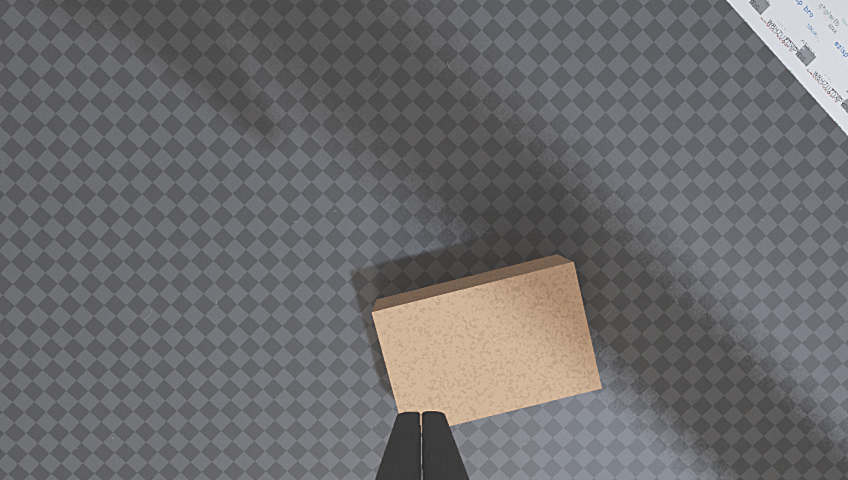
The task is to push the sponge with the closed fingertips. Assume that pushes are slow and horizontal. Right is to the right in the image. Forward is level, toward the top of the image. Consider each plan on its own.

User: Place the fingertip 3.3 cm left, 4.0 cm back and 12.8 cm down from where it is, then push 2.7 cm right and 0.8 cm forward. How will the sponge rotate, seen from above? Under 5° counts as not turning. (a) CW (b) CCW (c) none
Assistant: c

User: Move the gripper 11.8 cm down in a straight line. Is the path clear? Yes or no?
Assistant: No

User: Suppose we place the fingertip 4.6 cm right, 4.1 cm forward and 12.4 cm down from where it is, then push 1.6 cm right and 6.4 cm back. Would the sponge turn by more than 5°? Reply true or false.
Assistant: true

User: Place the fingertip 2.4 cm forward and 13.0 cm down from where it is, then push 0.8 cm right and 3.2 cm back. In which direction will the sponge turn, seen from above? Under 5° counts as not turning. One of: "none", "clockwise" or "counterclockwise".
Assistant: counterclockwise

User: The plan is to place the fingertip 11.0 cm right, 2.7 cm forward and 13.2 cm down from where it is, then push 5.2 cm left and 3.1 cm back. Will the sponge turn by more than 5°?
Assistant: No

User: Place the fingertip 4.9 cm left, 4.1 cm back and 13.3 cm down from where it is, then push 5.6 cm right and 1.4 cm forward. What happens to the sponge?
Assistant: It slides along with almost no turn.

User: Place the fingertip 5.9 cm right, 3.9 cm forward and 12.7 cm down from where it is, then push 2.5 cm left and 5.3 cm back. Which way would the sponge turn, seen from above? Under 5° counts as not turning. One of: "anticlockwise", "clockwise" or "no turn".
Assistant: clockwise

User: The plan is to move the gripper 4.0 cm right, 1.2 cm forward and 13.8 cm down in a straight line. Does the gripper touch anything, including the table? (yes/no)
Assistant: yes

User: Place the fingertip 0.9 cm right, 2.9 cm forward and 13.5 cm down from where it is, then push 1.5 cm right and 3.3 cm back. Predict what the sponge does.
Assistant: It slides along with almost no turn.

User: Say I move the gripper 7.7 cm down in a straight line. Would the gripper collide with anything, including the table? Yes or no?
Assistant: No
